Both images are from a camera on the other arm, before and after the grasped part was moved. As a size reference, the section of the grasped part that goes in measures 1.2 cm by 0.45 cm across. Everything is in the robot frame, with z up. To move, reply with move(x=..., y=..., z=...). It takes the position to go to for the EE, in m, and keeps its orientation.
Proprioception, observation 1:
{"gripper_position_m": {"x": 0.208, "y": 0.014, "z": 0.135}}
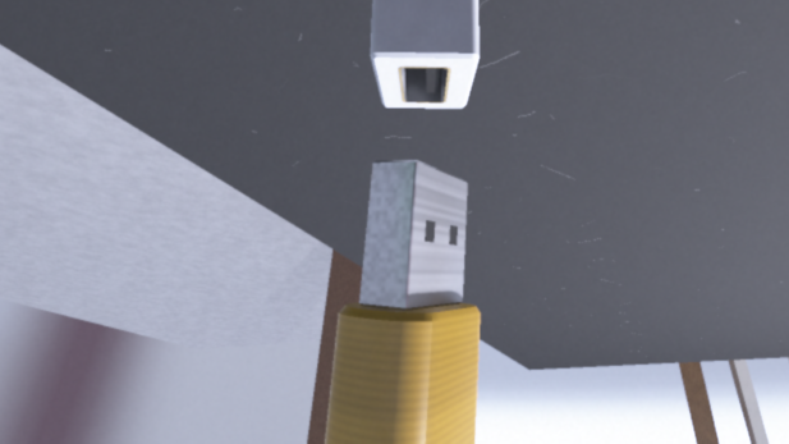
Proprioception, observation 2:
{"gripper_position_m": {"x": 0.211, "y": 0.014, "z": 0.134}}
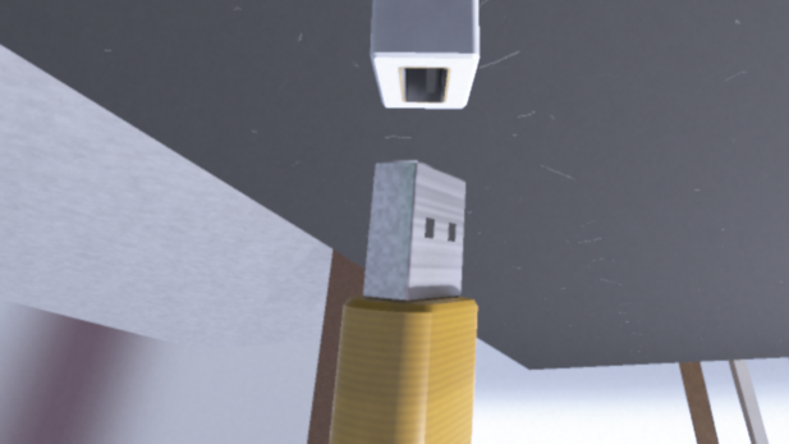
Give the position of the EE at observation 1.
{"x": 0.208, "y": 0.014, "z": 0.135}
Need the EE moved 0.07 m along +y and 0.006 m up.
move(x=0.211, y=0.084, z=0.140)
